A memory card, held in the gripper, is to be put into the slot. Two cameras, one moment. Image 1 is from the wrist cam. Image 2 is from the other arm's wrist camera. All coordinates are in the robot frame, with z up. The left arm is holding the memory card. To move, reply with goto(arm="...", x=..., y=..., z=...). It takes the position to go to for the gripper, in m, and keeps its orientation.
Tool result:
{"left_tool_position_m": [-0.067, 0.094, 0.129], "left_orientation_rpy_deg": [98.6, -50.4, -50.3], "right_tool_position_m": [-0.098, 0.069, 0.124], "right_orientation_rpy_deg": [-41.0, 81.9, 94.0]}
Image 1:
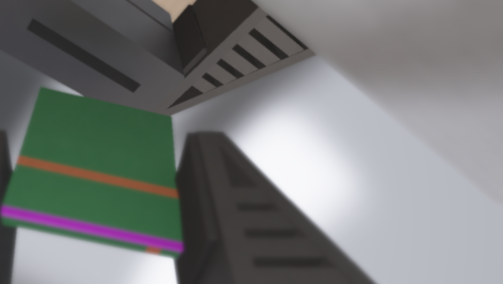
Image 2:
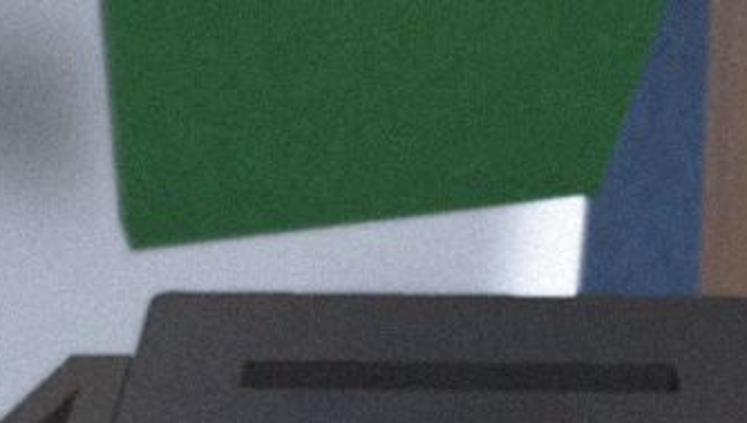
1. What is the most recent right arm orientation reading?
[-41.0, 81.9, 94.0]

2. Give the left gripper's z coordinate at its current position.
0.129 m
